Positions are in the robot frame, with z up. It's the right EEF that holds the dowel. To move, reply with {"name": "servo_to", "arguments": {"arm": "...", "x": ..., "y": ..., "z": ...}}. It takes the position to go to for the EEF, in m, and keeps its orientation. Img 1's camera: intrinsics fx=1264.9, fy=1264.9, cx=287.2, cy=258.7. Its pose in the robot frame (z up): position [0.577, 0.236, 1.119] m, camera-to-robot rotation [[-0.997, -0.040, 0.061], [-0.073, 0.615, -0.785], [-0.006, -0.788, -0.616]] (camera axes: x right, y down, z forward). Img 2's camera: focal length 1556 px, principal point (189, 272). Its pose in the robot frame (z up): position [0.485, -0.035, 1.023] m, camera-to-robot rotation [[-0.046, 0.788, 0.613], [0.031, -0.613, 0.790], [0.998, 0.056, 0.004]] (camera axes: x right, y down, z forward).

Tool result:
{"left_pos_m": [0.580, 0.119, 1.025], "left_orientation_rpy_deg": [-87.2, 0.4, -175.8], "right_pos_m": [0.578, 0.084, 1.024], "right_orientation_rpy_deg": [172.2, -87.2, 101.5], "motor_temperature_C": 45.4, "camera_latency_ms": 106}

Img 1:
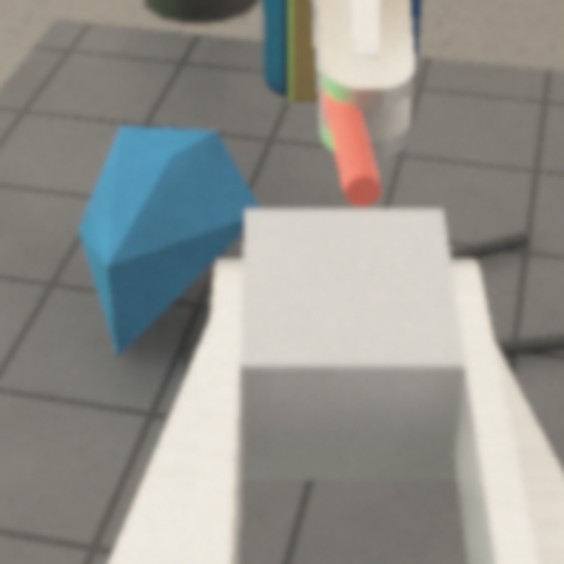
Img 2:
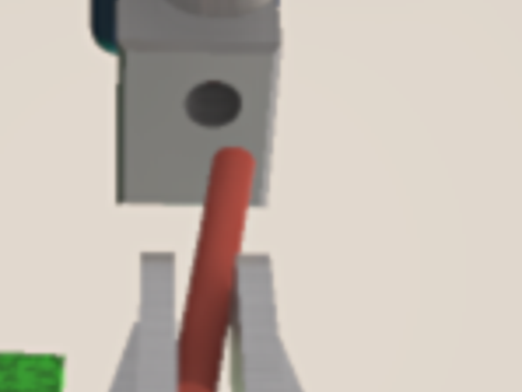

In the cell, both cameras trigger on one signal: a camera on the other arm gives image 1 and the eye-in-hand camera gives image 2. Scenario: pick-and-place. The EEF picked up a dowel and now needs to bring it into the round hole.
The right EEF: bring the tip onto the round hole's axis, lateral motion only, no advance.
{"name": "servo_to", "arguments": {"arm": "right", "x": 0.577, "y": 0.084, "z": 1.022}}
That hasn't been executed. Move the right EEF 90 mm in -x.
{"name": "servo_to", "arguments": {"arm": "right", "x": 0.488, "y": 0.084, "z": 1.024}}
